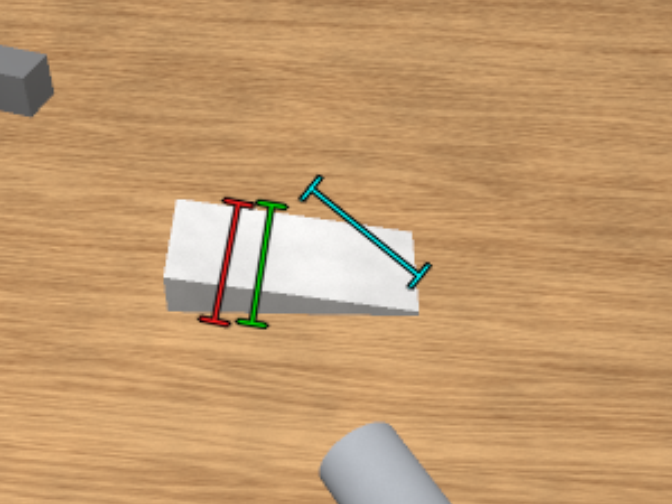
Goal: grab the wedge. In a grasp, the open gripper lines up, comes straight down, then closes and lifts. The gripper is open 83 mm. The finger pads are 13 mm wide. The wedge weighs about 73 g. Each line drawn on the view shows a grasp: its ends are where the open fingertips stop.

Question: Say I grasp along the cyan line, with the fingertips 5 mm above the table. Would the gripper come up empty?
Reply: Yes
